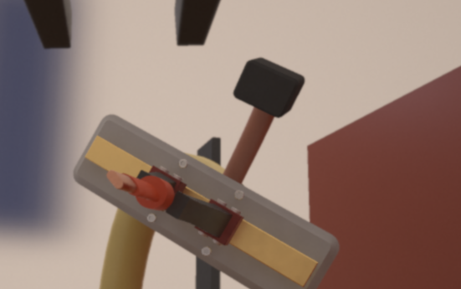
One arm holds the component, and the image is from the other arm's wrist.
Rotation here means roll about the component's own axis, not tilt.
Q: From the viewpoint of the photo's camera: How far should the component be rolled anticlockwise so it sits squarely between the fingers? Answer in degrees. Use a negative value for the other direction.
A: +19
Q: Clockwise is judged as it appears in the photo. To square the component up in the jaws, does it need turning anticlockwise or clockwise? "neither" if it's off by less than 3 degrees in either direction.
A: anticlockwise
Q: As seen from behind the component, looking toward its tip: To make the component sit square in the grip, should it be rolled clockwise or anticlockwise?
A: clockwise
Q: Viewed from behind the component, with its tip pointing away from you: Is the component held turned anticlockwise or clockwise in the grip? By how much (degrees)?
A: anticlockwise, 19 degrees
